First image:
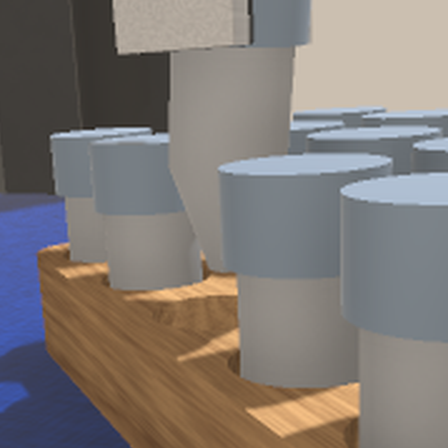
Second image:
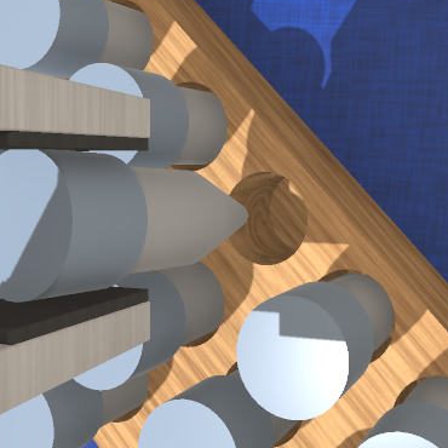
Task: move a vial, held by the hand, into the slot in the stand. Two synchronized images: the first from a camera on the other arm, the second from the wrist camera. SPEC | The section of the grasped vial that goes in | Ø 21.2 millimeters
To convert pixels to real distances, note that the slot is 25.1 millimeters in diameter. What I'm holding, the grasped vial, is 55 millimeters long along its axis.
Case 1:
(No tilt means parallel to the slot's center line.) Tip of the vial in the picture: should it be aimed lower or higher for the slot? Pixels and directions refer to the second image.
higher

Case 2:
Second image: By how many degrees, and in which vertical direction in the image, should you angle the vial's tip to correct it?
4.6° up

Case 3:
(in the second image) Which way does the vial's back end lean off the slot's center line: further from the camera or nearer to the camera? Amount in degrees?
5.8° further

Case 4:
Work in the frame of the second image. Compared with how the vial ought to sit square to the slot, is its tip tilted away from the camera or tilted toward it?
Toward it

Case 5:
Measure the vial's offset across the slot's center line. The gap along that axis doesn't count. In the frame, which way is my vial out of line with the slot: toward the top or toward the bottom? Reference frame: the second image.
top

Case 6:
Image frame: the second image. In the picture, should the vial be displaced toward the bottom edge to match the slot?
Yes

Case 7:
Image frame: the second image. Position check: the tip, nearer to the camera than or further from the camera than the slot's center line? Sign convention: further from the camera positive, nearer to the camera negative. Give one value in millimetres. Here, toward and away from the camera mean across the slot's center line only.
1.7

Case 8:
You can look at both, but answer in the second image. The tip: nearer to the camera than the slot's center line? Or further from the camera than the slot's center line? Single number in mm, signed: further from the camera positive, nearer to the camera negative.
1.7
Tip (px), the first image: (222, 267)
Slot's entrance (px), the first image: (217, 311)
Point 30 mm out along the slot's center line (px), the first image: (210, 153)
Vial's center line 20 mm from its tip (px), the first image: (227, 161)
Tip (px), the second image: (239, 215)
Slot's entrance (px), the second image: (264, 218)
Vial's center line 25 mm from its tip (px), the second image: (162, 218)
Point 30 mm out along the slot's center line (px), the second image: (192, 231)
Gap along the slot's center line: 9.0 mm
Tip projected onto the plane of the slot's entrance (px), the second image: (258, 212)
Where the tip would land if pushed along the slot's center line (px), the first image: (224, 313)

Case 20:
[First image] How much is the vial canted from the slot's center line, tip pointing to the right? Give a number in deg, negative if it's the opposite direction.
-4.8

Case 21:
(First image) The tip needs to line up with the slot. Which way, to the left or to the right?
Left

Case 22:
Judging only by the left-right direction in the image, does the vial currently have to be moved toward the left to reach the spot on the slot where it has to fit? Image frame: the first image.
Yes
